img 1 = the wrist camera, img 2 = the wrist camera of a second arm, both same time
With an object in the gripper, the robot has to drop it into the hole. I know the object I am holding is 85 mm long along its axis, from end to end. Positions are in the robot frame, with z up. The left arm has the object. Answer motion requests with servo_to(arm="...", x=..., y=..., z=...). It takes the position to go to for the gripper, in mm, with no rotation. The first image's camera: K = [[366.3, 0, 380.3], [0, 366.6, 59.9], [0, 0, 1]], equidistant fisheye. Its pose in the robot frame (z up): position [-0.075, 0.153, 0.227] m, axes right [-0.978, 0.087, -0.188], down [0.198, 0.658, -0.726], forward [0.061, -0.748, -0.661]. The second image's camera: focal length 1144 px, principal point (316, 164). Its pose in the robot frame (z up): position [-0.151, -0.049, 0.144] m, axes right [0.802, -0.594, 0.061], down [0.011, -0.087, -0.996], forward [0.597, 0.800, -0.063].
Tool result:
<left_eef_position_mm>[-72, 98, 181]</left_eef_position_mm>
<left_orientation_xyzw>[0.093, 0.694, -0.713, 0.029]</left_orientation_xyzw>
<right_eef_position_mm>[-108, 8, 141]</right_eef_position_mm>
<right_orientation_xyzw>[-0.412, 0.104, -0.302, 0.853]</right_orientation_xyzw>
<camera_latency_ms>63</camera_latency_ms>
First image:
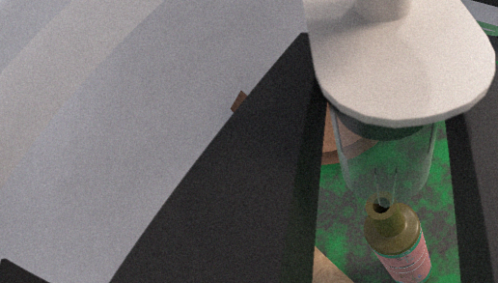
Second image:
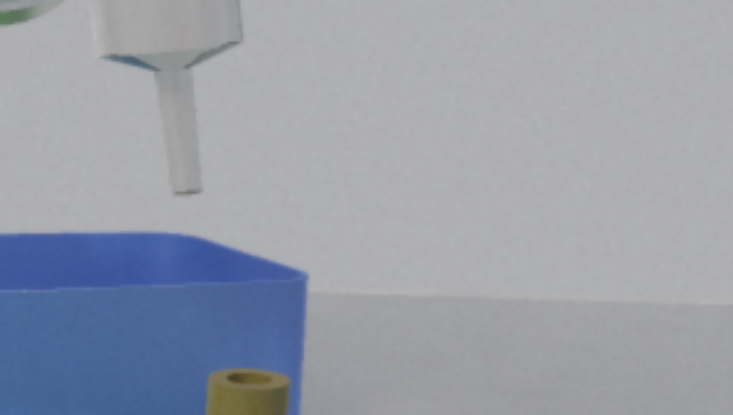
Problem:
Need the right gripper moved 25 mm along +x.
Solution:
servo_to(arm="right", x=-83, y=8, z=141)
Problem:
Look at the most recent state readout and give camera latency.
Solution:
63 ms
